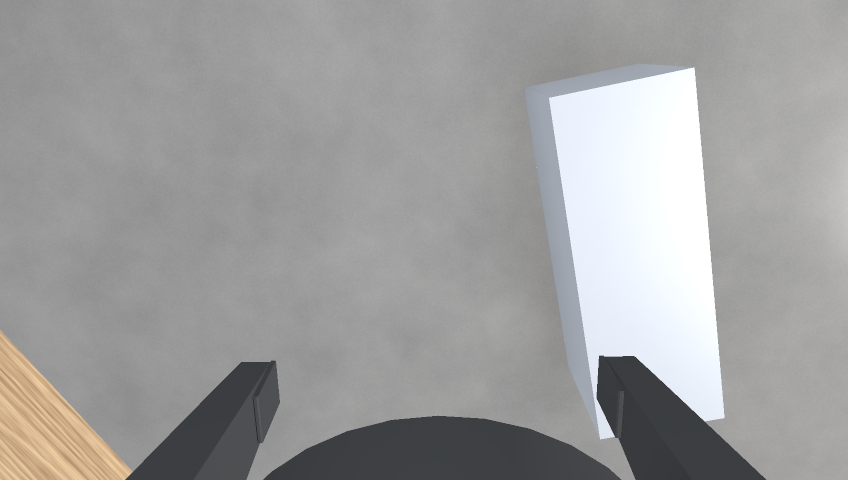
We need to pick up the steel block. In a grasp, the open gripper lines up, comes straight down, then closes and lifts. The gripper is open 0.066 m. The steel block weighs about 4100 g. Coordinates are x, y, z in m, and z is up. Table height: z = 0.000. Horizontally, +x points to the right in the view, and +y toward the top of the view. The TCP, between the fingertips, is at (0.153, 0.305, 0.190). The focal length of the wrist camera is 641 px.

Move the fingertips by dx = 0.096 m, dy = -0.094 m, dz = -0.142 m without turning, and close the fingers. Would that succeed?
No.

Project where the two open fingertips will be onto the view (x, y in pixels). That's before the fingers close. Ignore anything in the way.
(570, 412) and (715, 410)

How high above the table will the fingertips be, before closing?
0.048 m

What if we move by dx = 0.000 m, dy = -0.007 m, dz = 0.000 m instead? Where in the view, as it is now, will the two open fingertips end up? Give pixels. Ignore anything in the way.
(280, 412) and (594, 407)

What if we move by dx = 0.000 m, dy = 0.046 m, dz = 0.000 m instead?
(262, 159) and (616, 152)
